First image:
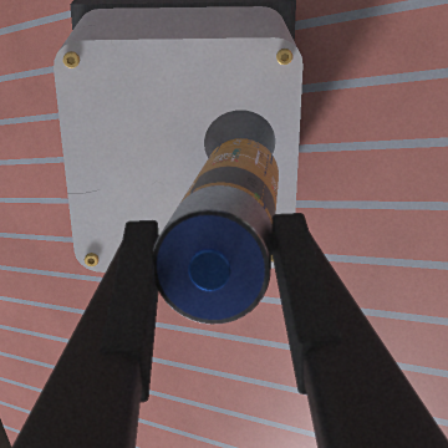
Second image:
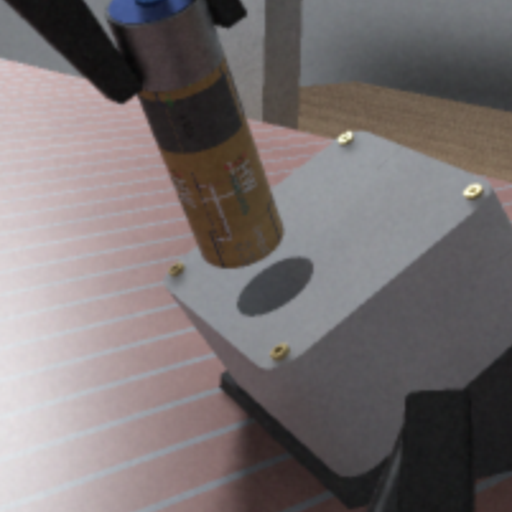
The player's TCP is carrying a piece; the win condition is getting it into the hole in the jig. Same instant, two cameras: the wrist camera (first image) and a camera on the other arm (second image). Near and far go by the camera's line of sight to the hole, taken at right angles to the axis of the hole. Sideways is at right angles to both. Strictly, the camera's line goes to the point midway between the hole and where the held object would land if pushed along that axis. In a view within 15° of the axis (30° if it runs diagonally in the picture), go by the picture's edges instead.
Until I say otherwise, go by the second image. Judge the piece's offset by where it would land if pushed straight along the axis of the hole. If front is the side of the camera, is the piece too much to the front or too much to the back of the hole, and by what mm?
Too much to the back, 3 mm.

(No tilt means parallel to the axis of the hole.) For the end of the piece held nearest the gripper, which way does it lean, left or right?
right

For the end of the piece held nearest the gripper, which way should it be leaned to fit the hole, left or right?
left

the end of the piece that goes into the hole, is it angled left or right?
left

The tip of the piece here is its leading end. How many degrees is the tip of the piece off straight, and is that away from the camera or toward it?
14°, away from the camera
